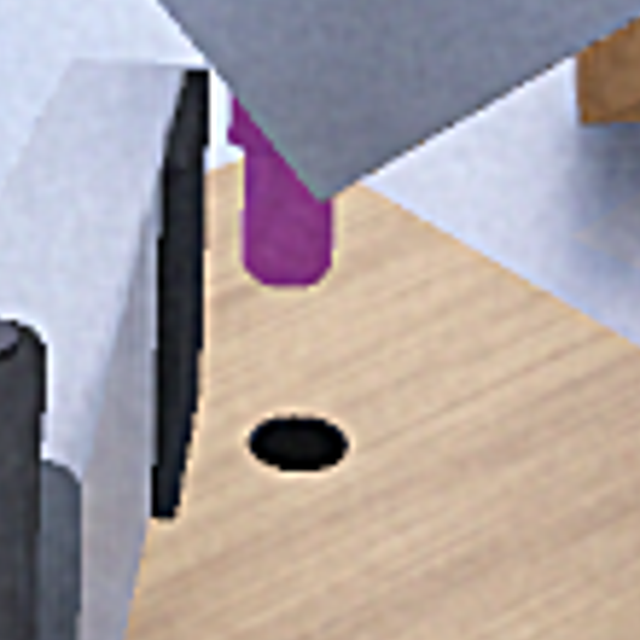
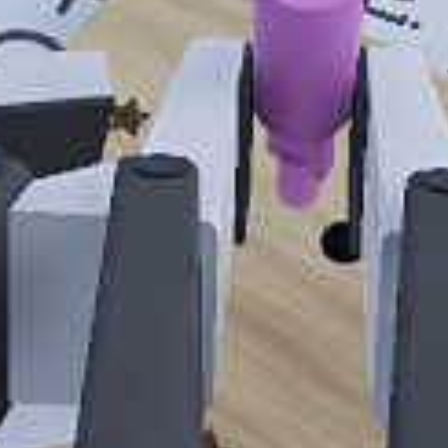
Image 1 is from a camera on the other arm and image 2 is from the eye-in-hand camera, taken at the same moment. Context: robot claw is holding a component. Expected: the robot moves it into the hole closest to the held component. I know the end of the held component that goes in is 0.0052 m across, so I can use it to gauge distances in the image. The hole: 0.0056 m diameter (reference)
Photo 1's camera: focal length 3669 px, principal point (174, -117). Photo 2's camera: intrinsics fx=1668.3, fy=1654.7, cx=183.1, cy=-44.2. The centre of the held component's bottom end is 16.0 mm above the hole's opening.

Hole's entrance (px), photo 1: (298, 443)
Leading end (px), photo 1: (286, 267)
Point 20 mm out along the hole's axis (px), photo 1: (311, 154)
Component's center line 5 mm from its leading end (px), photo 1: (289, 191)
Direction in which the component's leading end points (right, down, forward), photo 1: [-0.02, 0.90, 0.43]
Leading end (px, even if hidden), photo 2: (297, 191)
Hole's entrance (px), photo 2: (344, 242)
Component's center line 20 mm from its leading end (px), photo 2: (302, 112)
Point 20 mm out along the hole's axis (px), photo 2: (352, 173)
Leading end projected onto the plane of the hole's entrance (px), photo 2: (295, 245)
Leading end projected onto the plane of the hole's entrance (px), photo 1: (276, 501)

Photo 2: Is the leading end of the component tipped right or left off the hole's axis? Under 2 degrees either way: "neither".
neither

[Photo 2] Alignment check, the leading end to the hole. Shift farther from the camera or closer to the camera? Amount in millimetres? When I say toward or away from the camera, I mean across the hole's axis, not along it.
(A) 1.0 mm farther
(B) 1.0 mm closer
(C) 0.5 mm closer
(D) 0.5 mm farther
A

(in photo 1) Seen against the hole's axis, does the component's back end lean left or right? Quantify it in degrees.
0 degrees
